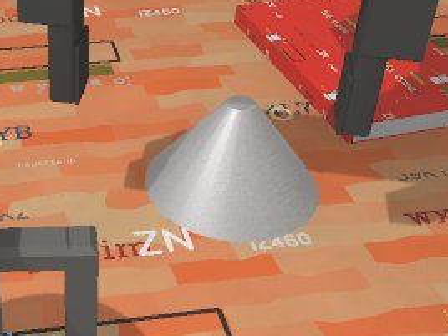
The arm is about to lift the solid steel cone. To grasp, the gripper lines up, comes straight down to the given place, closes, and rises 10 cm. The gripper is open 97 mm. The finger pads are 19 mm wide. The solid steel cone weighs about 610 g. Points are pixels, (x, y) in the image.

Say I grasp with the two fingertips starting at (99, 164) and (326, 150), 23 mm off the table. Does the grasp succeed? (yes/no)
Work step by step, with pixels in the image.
Way in: clear.
The fingers overlap it by 20 mm from their tips.
They meet a corner or a slope.
That's too steep for friction to hold.
Answer: no
